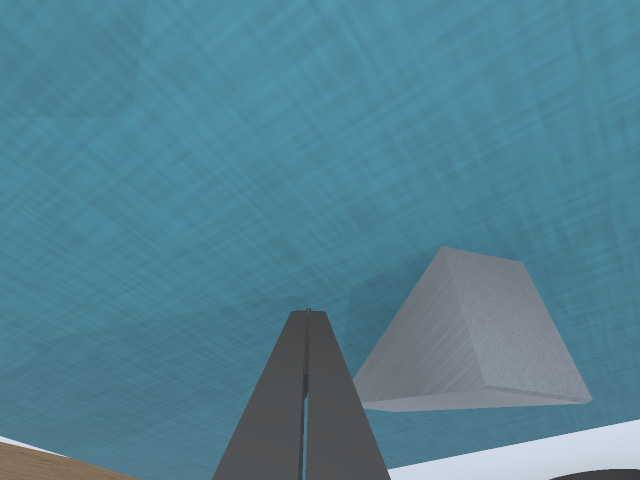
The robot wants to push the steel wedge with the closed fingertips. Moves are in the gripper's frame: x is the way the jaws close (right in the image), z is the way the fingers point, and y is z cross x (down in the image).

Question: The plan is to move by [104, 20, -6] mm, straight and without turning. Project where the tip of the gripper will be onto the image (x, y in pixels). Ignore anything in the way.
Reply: [601, 372]

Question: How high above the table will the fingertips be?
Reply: 14 mm

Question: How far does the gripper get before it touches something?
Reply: About 19 mm
